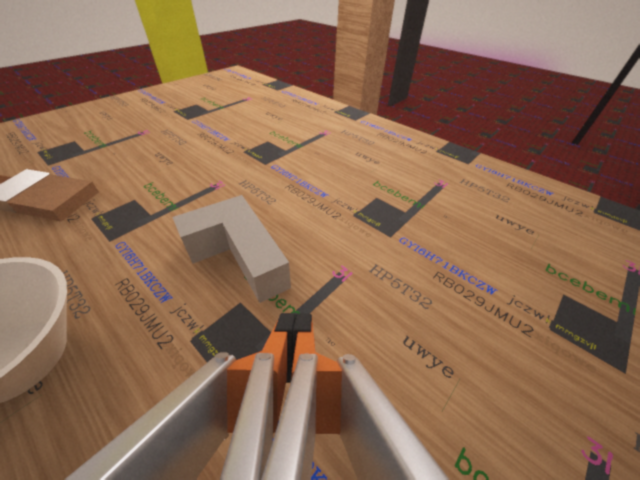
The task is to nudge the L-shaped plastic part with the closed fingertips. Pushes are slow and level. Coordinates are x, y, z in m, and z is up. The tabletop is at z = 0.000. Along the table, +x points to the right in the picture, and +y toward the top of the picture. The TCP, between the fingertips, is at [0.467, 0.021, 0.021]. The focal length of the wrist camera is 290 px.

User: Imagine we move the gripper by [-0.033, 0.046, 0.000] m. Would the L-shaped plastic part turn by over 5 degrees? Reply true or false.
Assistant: false

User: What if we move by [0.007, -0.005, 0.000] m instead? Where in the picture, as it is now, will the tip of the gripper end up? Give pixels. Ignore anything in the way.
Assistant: [307, 346]

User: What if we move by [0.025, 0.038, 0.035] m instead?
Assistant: [343, 240]

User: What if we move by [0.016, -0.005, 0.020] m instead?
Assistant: [327, 328]

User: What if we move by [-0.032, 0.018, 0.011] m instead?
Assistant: [238, 296]
